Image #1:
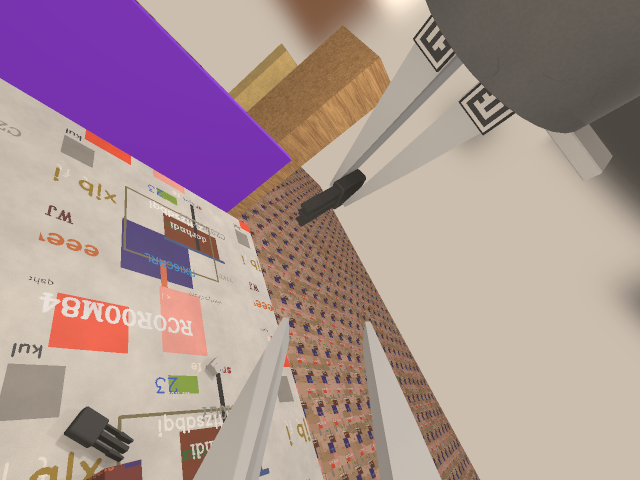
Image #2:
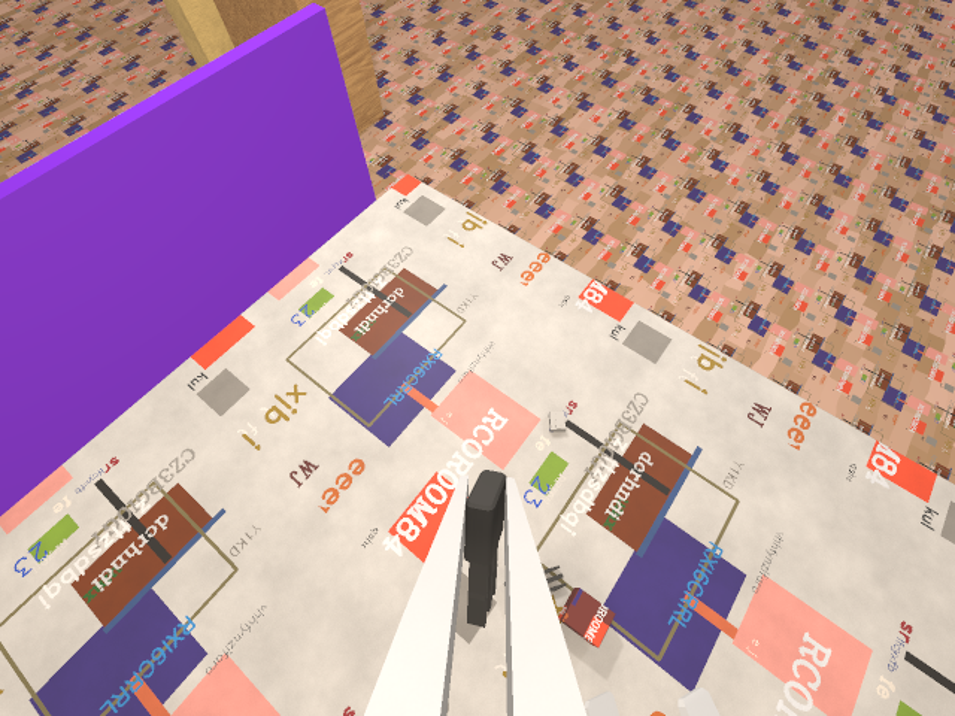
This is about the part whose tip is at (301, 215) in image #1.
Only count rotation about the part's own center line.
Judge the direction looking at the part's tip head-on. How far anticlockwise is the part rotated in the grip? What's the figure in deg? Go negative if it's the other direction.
13
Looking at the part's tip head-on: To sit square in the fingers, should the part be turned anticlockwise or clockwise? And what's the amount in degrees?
13 deg clockwise
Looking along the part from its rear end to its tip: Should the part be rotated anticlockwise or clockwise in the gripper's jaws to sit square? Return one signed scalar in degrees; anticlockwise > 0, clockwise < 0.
13
